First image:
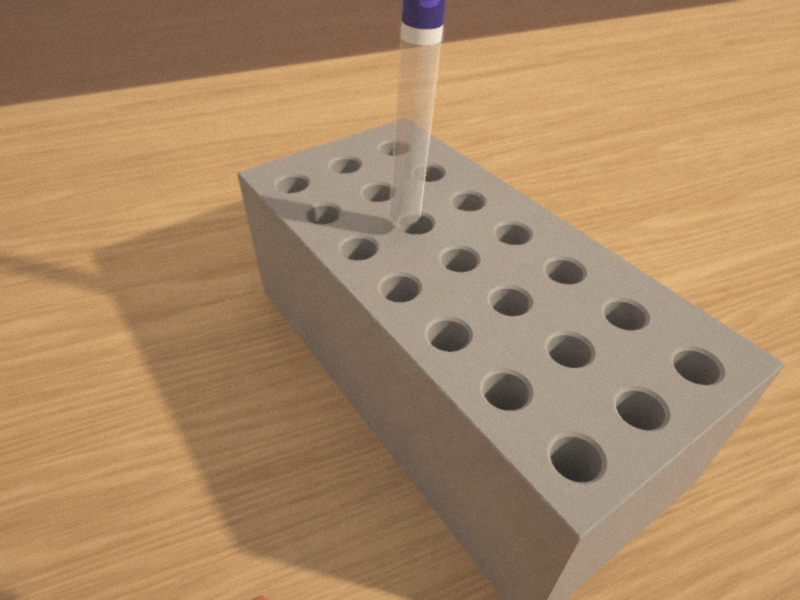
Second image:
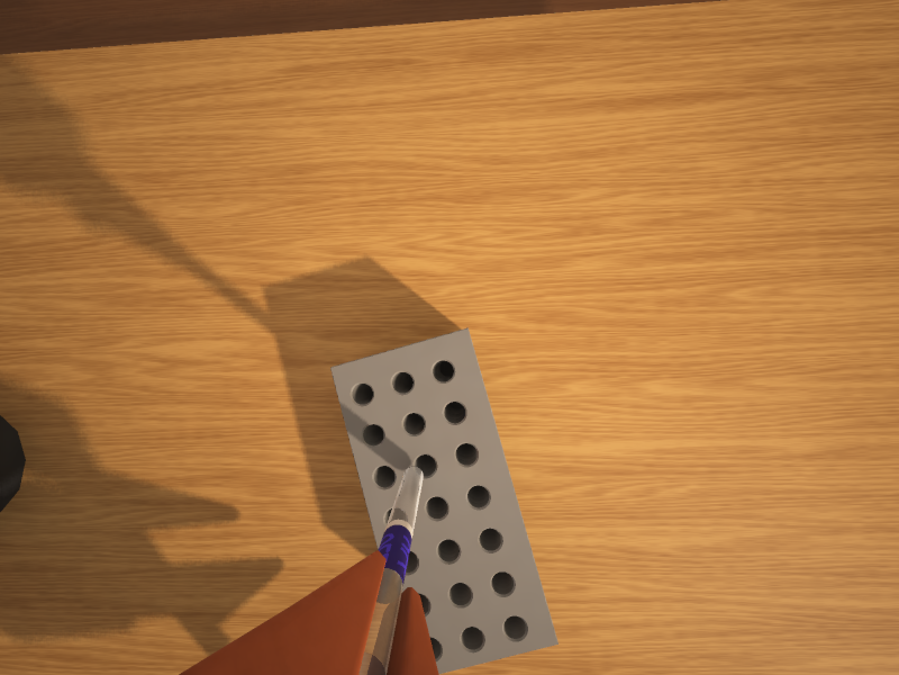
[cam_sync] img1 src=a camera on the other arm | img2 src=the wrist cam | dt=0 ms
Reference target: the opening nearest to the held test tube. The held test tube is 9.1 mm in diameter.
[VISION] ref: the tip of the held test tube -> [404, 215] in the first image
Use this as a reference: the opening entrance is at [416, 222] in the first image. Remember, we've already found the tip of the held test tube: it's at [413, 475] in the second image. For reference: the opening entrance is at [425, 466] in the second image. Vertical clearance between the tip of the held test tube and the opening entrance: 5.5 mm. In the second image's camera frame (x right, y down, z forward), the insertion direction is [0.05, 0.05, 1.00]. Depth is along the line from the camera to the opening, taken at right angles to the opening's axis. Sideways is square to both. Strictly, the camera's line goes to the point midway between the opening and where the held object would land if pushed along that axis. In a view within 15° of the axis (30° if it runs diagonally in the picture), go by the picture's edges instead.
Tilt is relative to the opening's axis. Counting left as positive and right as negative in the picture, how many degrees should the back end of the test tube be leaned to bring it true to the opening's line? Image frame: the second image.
4°
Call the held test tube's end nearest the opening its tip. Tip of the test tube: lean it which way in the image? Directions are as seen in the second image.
Right
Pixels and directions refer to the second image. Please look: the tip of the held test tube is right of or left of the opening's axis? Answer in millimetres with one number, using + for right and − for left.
-3
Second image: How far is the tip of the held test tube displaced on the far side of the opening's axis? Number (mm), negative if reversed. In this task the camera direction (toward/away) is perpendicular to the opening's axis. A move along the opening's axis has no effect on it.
4
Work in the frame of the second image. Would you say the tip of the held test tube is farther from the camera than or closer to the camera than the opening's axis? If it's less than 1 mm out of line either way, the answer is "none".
Farther
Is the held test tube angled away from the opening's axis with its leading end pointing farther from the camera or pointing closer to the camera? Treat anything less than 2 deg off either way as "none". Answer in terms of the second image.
none
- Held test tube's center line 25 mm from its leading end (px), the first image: [411, 137]
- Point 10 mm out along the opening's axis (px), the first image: [416, 194]
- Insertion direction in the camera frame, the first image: [0.00, 0.72, 0.70]
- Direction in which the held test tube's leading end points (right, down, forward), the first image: [-0.07, 0.70, 0.72]
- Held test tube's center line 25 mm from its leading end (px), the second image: [407, 499]
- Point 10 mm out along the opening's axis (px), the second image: [422, 472]
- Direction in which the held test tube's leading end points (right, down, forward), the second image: [0.00, 0.00, 1.00]
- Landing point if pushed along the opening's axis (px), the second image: [415, 471]
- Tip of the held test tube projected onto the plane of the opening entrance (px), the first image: [404, 230]
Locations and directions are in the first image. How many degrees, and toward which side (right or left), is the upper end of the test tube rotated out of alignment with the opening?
4° to the right
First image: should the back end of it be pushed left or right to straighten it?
left
